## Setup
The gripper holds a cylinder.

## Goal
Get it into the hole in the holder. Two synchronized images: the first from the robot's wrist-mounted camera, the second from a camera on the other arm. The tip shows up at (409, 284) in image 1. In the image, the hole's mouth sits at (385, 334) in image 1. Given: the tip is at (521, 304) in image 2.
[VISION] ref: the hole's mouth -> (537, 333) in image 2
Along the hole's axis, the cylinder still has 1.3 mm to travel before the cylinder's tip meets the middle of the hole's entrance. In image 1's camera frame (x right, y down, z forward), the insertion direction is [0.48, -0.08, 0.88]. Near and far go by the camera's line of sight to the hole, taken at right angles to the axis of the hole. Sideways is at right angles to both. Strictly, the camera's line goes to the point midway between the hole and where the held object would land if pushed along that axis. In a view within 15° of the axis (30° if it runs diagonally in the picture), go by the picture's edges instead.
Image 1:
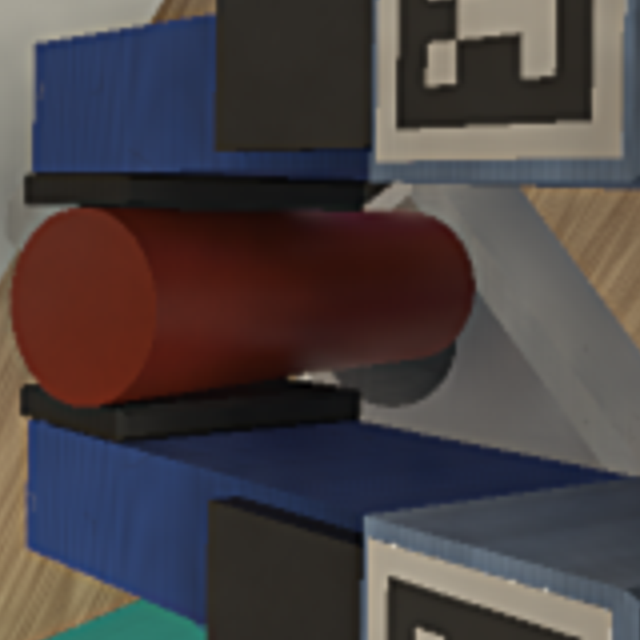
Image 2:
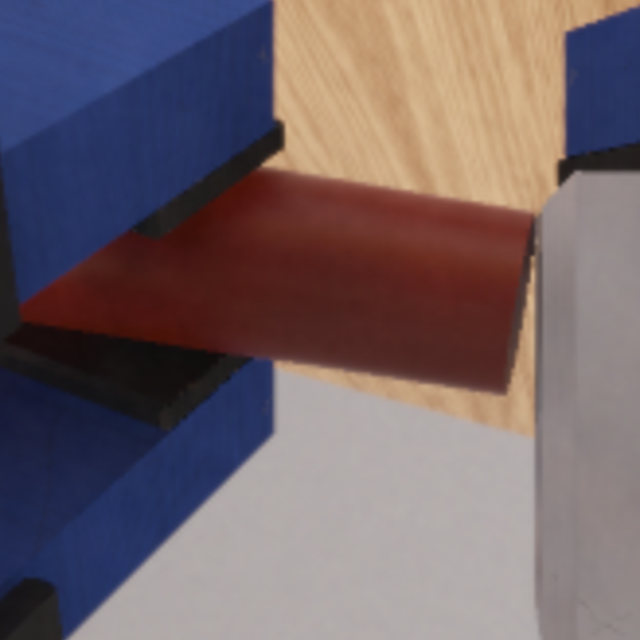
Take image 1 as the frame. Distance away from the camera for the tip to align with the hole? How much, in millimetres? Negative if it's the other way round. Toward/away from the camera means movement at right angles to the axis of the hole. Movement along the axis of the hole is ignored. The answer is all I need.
4.5
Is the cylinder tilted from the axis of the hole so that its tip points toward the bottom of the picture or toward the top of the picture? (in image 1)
Down
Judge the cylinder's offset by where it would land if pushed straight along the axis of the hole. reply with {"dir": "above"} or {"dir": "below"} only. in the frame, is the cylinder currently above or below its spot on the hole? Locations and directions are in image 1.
{"dir": "above"}
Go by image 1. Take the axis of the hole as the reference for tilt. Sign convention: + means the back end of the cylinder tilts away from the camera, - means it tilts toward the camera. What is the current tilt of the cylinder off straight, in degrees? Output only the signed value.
+6.7
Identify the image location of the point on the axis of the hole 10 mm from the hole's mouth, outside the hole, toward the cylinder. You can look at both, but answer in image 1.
(341, 352)
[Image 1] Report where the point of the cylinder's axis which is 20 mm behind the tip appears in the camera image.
(280, 293)
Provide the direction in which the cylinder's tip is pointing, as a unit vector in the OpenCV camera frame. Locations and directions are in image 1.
[0.61, 0.00, 0.79]
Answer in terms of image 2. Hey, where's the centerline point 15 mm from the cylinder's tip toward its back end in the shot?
(305, 269)
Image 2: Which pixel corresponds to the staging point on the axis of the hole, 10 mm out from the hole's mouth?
(399, 334)
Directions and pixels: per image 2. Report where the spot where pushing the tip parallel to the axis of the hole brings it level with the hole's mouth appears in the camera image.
(540, 304)
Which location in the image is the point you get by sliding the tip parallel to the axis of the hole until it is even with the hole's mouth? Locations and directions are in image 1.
(414, 282)
